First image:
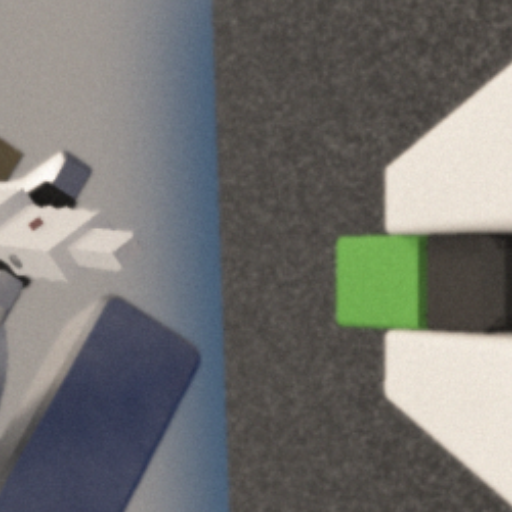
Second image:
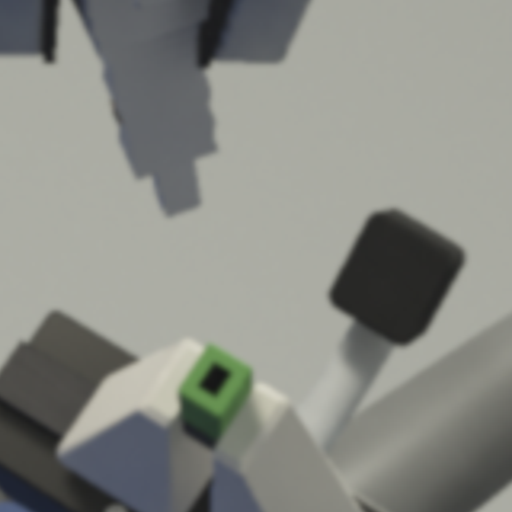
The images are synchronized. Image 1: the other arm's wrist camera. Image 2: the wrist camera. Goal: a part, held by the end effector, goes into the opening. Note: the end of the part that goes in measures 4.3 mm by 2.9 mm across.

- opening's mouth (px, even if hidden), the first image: (379, 281)
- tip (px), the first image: (127, 251)
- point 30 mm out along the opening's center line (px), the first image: (230, 279)
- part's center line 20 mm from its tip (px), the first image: (62, 244)
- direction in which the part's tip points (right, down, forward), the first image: [0.56, 0.04, -0.82]
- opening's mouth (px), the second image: (215, 379)
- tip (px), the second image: (179, 204)
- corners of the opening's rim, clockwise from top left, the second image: (214, 360), (233, 372), (216, 398), (196, 386)
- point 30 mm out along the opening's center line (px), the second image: (210, 307)
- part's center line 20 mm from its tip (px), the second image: (161, 106)
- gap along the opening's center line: 57.3 mm
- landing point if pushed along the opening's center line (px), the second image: (196, 368)
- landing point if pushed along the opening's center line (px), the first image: (379, 246)
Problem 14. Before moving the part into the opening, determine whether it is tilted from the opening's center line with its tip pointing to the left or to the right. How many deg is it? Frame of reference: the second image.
2° right
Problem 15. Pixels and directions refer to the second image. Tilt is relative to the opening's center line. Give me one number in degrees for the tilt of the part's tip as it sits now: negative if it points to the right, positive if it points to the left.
-2°
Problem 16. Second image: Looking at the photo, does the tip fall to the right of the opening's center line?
no
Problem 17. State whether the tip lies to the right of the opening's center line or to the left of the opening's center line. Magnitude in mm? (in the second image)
2.6 mm left
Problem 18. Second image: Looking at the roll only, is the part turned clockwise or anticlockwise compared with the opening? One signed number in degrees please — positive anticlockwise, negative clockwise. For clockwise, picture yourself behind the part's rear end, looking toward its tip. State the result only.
-37
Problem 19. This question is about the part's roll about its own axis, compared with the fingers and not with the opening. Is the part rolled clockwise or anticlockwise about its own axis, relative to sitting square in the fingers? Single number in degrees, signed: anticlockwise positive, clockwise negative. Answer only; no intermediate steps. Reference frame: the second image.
18
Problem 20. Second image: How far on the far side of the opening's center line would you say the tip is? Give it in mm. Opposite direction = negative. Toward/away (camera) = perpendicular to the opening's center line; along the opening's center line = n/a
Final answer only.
1.9
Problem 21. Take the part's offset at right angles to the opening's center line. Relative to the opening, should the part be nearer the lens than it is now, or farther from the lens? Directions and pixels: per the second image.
Nearer
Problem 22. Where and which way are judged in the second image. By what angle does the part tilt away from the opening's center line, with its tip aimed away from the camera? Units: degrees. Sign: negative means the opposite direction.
-3
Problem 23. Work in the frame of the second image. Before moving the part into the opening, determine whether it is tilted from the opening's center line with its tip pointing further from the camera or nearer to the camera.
nearer
